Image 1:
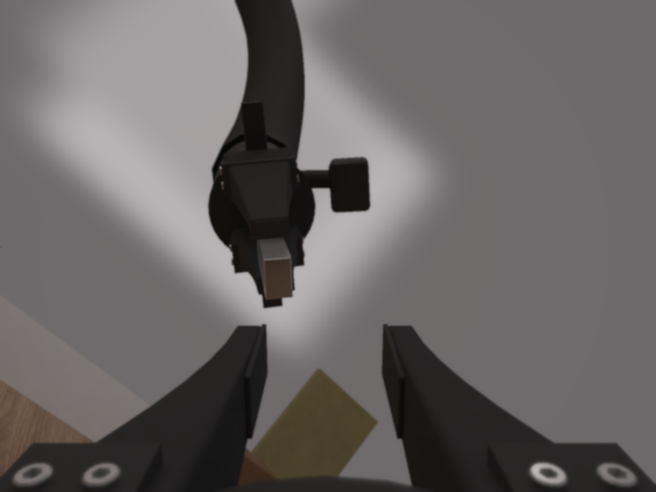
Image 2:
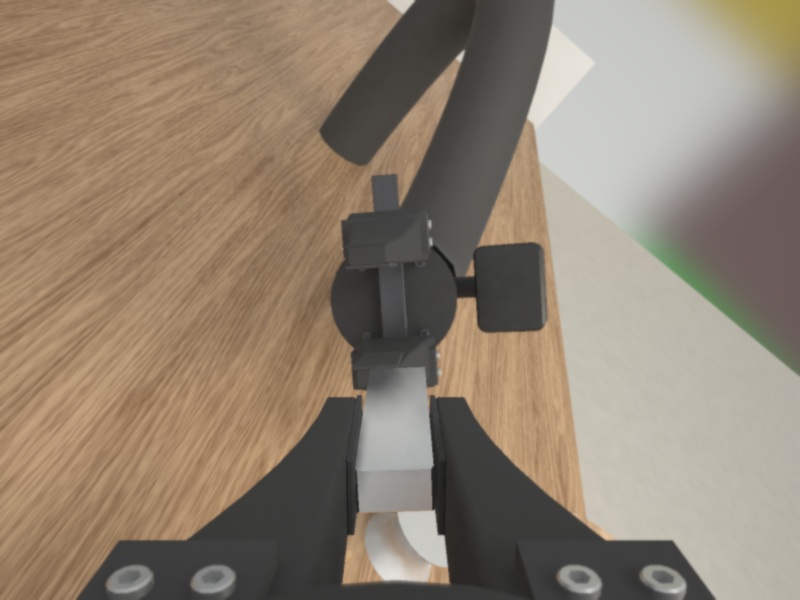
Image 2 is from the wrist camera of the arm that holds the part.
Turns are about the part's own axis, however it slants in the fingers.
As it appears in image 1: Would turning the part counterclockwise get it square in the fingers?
yes

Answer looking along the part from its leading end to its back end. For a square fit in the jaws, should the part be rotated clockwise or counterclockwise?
counterclockwise
